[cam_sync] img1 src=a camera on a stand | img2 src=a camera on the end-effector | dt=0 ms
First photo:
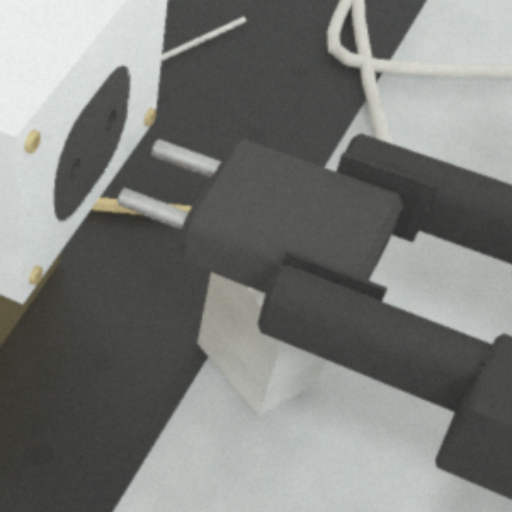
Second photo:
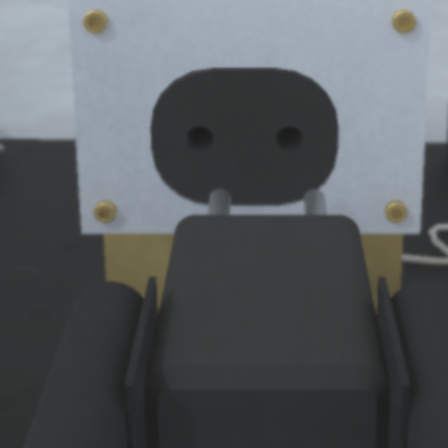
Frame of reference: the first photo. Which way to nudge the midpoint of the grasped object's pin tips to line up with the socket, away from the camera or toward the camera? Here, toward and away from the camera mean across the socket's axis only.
Toward

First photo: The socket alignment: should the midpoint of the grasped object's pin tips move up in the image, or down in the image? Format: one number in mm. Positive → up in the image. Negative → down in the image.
2.2

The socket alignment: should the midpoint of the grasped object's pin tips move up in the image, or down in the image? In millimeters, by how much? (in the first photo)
Up, 2.2 mm
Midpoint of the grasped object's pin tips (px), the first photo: (137, 171)
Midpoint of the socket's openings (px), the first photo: (93, 144)
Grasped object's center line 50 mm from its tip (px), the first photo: (330, 243)
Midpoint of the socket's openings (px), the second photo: (244, 138)
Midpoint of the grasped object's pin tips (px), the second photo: (267, 197)
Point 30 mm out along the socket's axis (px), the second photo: (240, 211)
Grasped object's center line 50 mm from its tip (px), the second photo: (267, 369)
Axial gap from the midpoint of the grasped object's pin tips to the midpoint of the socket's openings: 10.1 mm
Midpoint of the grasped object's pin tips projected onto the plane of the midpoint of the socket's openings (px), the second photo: (267, 174)
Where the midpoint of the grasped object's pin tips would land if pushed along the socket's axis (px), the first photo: (101, 157)

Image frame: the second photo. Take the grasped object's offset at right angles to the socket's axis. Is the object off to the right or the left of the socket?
It's off to the right.

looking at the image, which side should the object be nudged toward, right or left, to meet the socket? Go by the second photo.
left

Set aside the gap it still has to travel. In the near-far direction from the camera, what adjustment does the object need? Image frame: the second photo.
Move it nearer the camera.
